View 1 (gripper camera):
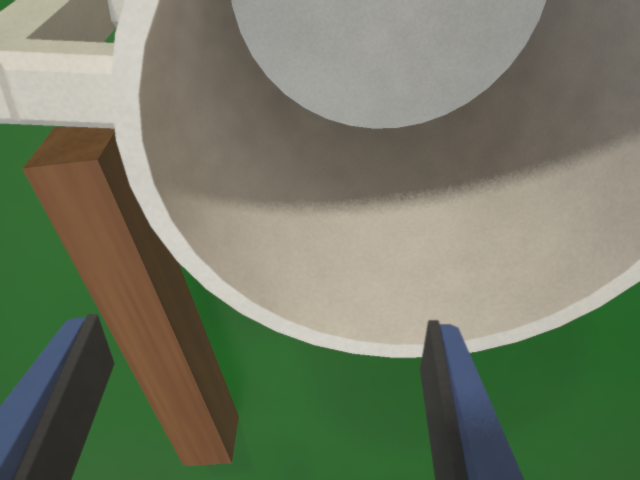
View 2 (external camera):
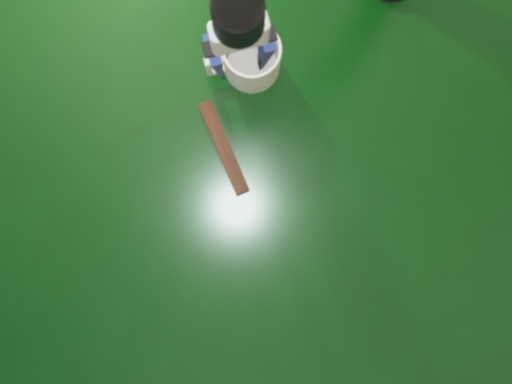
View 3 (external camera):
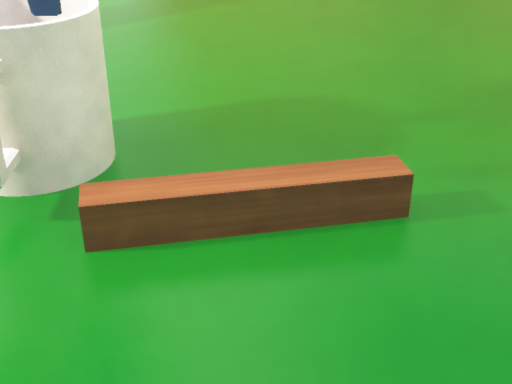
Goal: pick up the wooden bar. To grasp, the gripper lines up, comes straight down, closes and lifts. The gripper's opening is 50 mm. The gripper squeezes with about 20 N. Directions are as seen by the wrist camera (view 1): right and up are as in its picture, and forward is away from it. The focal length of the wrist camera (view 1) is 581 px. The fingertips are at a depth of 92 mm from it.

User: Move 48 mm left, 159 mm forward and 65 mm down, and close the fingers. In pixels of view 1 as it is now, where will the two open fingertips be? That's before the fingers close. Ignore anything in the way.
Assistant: (131, 425) and (246, 428)

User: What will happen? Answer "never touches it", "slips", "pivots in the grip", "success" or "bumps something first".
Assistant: success
